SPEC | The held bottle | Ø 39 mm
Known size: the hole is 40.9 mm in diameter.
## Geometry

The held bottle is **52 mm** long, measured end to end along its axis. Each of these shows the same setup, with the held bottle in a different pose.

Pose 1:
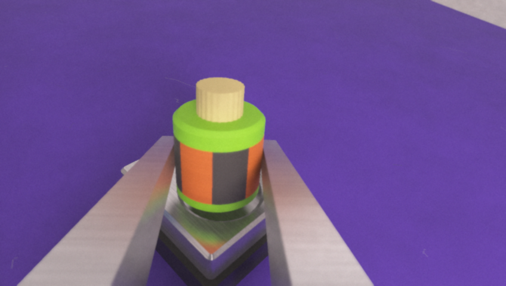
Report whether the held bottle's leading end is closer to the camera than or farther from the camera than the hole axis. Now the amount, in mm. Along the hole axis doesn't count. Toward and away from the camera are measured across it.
6 mm closer
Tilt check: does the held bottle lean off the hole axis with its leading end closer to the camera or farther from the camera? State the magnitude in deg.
10° closer
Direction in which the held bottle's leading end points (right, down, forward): [-0.07, 0.87, 0.49]

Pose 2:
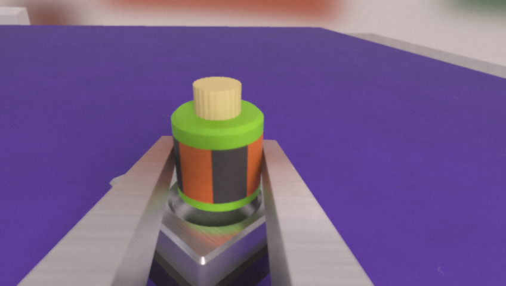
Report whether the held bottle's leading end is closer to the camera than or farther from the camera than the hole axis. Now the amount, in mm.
2 mm farther
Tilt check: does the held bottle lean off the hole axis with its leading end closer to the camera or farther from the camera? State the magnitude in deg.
0°
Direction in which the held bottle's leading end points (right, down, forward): [-0.03, 0.88, 0.47]

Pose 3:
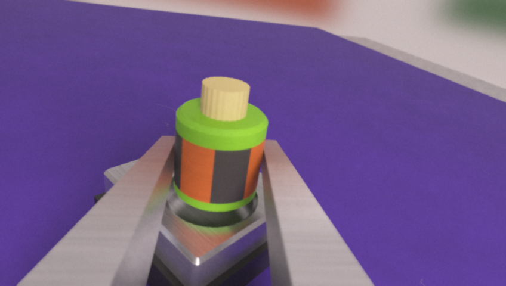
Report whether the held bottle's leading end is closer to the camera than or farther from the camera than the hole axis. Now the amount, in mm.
2 mm farther
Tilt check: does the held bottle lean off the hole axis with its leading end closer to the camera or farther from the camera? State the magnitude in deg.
1° closer
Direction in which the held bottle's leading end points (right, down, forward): [-0.14, 0.88, 0.46]

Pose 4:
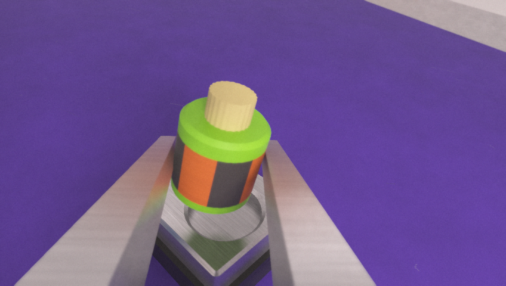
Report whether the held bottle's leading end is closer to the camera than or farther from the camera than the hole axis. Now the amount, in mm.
7 mm closer
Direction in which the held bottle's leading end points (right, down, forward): [-0.24, 0.79, 0.56]

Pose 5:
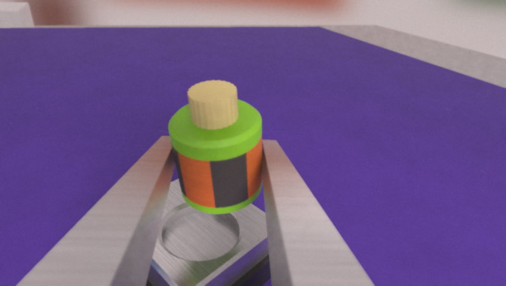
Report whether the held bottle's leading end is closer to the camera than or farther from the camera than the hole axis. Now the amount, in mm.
1 mm closer
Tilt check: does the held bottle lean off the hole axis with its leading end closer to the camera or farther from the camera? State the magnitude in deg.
6° farther
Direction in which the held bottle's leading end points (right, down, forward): [0.02, 0.81, 0.58]
